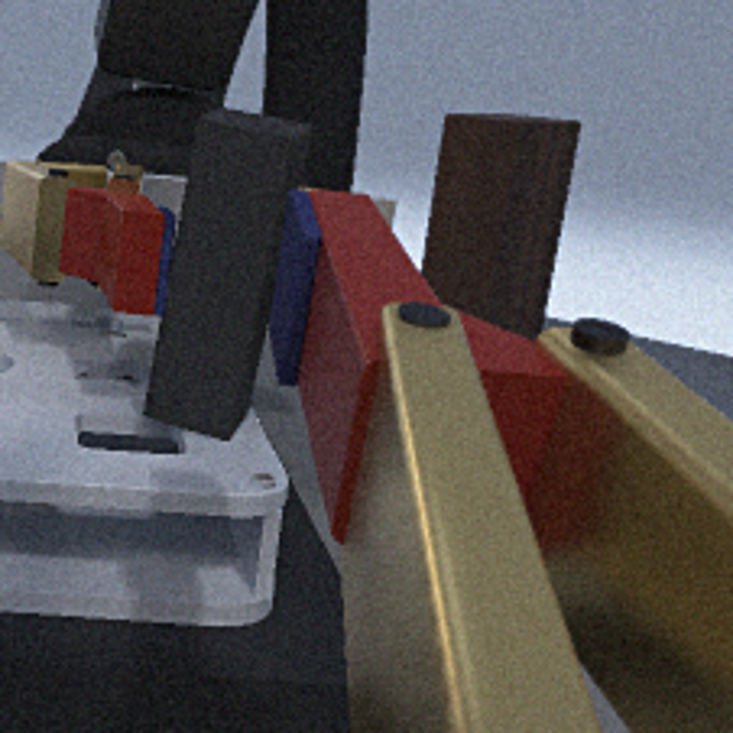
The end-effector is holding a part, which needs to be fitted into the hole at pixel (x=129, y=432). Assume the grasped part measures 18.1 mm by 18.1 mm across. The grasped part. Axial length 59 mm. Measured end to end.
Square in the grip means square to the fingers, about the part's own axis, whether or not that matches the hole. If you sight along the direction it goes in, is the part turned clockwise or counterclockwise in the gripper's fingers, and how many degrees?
Clockwise, 22 degrees
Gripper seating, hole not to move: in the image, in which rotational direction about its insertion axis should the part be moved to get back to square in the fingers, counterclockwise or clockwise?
Counterclockwise
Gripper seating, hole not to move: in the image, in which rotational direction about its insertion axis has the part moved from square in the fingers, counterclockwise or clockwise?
Clockwise
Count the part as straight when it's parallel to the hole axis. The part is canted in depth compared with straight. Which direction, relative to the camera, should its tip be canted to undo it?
Toward the camera
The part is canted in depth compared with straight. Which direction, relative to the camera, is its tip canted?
Away from the camera
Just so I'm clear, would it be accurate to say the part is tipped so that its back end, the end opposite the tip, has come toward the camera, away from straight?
Yes
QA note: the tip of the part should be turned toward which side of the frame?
Right
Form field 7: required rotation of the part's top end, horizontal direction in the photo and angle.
Left, 5°
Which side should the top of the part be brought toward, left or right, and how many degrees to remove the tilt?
Left, 5°
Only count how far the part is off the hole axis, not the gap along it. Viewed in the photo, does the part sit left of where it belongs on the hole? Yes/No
No
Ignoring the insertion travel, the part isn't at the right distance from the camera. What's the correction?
Bring it closer to the camera.
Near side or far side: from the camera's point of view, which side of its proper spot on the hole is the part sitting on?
Far side
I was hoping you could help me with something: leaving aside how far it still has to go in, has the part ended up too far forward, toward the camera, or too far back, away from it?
back
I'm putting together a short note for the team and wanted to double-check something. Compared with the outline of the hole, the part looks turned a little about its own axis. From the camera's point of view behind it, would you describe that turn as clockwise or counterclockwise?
Clockwise
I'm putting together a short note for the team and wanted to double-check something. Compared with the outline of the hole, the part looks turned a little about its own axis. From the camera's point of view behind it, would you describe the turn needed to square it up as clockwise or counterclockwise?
Counterclockwise
